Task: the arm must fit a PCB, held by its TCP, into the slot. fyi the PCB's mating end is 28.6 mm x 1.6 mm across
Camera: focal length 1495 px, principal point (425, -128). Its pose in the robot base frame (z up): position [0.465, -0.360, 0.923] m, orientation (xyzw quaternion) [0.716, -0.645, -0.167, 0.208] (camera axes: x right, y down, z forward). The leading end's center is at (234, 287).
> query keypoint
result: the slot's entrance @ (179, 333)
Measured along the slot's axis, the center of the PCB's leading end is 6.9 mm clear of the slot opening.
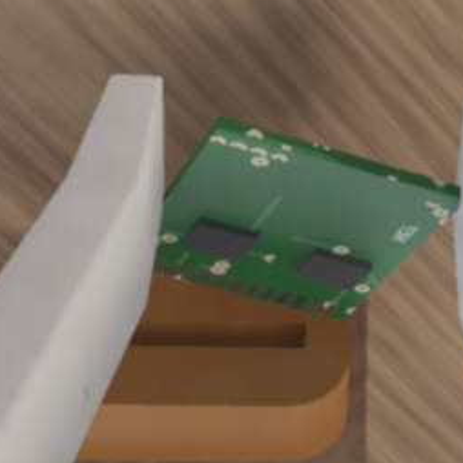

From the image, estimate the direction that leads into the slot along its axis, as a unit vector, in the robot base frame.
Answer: [-1.00, -0.06, 0.00]

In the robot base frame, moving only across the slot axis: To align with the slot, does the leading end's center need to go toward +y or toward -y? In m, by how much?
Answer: 0.0067 m +y

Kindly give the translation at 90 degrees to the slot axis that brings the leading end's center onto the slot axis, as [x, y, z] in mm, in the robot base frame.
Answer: [-0.4, 6.7, 1.1]

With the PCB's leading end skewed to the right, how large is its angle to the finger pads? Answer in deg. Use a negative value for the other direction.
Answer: -21

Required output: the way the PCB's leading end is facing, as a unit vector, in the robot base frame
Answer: [-0.90, 0.33, -0.30]

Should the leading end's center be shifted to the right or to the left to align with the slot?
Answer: Left

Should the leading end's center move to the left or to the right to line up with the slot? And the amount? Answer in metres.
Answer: 0.0068 m left

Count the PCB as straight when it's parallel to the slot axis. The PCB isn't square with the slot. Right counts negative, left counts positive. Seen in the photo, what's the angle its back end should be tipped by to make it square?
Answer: 20°

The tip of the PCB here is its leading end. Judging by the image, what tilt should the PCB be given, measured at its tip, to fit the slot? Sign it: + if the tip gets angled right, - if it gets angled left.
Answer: 20°

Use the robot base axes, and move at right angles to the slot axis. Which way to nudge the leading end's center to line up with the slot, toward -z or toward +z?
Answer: +z

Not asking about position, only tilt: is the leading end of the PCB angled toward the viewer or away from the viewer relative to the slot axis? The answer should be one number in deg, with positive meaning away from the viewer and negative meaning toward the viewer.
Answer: 22

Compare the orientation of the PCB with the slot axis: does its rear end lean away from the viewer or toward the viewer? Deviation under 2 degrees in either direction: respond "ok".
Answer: Toward

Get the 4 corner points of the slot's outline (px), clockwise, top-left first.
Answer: (54, 319), (306, 322), (305, 348), (48, 344)

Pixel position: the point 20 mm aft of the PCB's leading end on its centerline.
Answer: (295, 216)

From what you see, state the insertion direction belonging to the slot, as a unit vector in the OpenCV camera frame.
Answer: [-0.05, 0.86, 0.51]

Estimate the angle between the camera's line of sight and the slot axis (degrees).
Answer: 42

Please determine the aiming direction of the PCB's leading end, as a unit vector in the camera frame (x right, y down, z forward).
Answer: [-0.43, 0.58, 0.69]

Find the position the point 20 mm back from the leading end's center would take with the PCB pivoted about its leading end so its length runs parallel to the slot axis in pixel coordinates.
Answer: (231, 161)
